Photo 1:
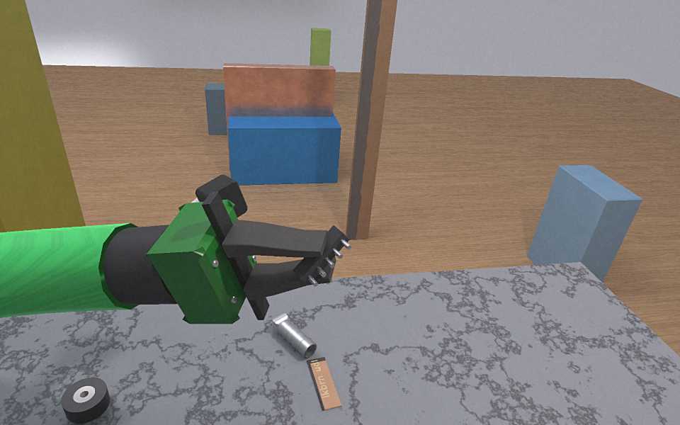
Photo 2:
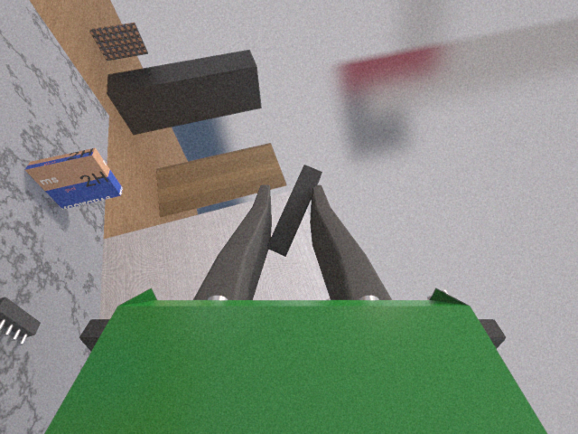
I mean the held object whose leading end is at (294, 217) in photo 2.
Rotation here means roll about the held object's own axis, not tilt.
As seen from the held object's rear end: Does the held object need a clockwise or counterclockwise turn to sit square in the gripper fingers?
counterclockwise
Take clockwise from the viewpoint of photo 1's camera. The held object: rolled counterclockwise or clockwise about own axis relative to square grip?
counterclockwise
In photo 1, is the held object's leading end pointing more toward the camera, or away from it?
toward
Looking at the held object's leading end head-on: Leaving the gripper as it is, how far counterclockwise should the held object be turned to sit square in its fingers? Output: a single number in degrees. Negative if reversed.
-23.9
